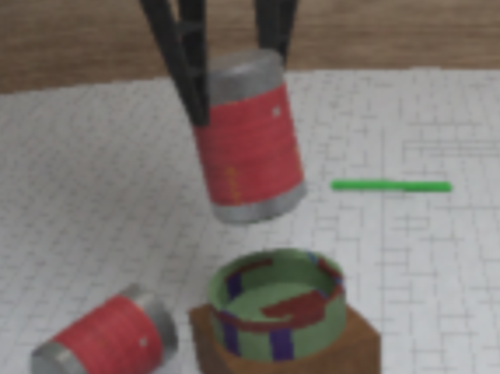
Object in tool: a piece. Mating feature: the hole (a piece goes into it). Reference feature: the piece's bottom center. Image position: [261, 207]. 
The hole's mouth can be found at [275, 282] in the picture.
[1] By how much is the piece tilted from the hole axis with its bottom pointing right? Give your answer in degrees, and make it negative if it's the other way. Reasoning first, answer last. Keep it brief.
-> Bottom at [261, 207]
50 mm back along its center line: [231, 72]
If it were straight, that would be at [250, 72]
The difference has a component of 20.1 px left
At about 2.99 px/mm, that's 20.1 / 2.99 = 6.7 mm
Its tail end leans asin(6.7 / 50) = 8° that way, so its bottom points right
=> 8

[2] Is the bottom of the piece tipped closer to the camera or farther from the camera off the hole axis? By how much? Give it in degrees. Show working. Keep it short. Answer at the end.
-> If it were straight, the piece would be seen about 64° from end-on
It's seen about 71° from end-on
Its tail end leans 71 - 64 = 7° farther from the camera, so its bottom points closer to the camera
=> 7° closer

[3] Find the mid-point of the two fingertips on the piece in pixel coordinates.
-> [237, 107]

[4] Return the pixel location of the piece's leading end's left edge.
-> [220, 217]

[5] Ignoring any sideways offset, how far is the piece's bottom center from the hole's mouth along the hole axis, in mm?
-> 26.3 mm

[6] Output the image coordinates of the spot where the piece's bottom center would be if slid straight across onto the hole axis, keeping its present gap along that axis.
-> [269, 217]

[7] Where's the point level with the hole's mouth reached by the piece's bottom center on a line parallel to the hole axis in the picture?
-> [267, 270]
